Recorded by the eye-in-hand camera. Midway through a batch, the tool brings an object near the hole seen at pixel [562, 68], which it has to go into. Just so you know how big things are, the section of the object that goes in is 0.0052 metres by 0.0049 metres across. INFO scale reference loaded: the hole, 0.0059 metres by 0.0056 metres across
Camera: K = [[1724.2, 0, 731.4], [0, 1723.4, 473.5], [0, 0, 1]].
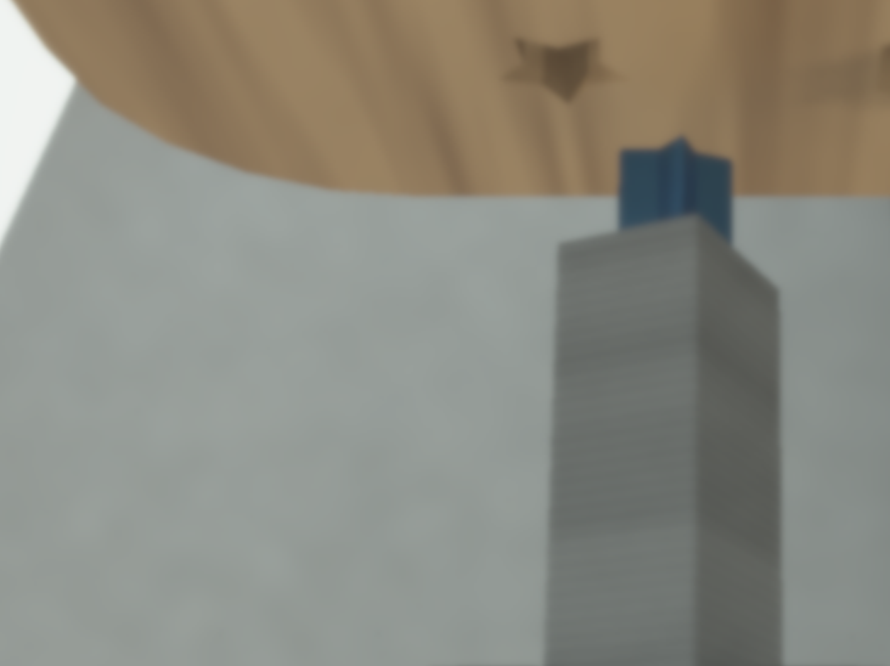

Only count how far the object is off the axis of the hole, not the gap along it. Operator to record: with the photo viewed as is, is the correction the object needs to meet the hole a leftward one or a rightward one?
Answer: Leftward
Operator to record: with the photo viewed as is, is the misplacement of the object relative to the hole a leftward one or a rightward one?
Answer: Rightward
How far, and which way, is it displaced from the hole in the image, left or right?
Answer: 5.0 mm right
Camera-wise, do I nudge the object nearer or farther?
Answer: nearer
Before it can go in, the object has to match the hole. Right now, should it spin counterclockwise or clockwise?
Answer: clockwise
